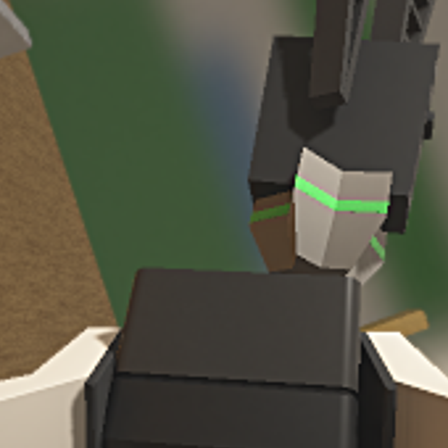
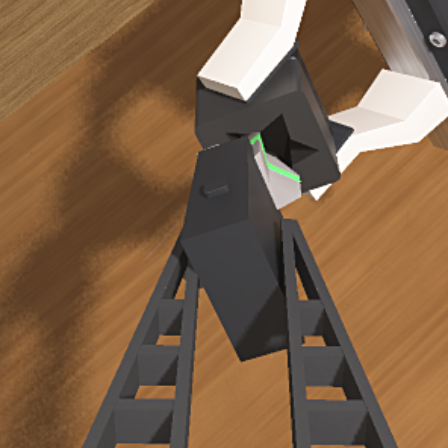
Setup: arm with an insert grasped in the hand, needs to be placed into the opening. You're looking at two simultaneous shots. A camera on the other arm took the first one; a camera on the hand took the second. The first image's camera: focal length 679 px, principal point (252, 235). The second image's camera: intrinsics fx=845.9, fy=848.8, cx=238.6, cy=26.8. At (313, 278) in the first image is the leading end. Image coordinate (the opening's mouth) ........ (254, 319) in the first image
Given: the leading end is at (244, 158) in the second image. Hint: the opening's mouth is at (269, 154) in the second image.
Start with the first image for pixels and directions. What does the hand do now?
Swing the insert's rear end 6 degrees to the left, pivoting on its leading end. Shift the insert 9 mm to the left and 3 mm toward the viewer. Then push it straight in.
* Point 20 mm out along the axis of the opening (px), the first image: (267, 209)
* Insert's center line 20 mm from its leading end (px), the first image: (333, 178)
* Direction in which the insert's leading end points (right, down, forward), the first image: [-0.21, 0.84, -0.50]
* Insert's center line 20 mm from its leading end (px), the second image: (244, 207)
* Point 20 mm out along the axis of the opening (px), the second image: (273, 207)
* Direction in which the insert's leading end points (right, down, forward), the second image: [0.01, -0.39, 0.92]
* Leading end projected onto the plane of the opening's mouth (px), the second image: (243, 134)
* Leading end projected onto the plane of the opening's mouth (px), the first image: (310, 333)
